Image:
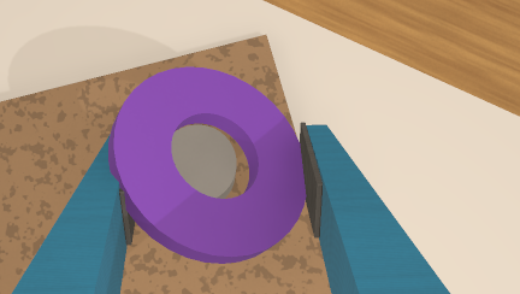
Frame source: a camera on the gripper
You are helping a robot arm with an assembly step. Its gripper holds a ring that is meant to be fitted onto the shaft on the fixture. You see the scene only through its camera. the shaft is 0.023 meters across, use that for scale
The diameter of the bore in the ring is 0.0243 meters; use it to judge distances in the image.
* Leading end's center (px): (207, 163)
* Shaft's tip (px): (197, 163)
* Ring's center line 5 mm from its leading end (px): (215, 155)
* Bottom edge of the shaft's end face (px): (197, 202)
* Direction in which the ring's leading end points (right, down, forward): [-0.39, 0.50, 0.78]
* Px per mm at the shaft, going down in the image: 3.4
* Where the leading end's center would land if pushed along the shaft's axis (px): (209, 173)

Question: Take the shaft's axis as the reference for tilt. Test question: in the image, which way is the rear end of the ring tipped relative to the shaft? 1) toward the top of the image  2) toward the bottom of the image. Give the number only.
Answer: 1

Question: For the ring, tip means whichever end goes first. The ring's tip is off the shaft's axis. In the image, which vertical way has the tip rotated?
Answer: Down

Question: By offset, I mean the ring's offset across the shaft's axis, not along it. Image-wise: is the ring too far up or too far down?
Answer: Too far down

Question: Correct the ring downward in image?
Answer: No

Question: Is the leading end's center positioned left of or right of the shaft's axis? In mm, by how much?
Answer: Right, 3.5 mm

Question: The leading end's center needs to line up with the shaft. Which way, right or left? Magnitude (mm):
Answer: Left, 3.5 mm

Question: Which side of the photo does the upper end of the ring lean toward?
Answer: The right.

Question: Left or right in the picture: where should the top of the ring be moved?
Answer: Left
